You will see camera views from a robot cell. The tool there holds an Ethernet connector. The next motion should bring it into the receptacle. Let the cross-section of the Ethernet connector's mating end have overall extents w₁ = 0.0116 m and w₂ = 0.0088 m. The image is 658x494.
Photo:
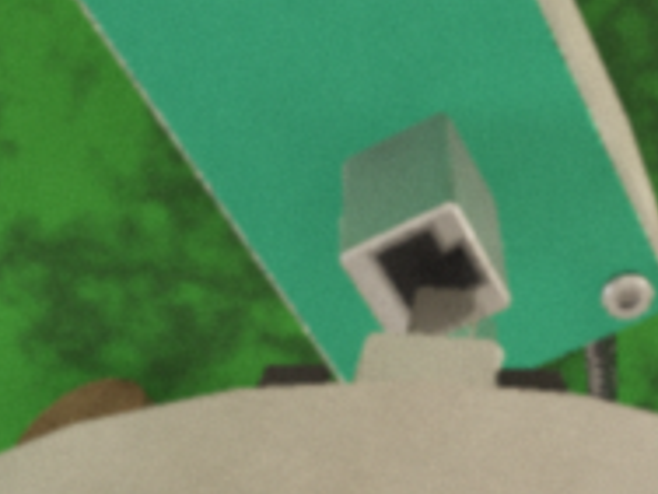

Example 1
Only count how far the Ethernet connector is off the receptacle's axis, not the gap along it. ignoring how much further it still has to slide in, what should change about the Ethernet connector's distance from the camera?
make it closer
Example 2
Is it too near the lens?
No
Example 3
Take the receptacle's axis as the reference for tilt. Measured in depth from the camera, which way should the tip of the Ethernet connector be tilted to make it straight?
Toward the camera
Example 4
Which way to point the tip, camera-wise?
Toward the camera.
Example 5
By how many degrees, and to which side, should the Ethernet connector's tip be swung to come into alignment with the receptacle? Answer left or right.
8 degrees, left
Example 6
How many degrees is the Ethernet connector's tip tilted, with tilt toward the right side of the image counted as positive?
8°
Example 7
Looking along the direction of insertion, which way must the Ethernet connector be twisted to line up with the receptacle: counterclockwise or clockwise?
counterclockwise
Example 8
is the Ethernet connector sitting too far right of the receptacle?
yes
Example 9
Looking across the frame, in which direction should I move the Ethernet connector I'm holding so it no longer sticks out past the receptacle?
To the left.
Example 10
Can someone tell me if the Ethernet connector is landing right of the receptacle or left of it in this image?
It's landing right of it.
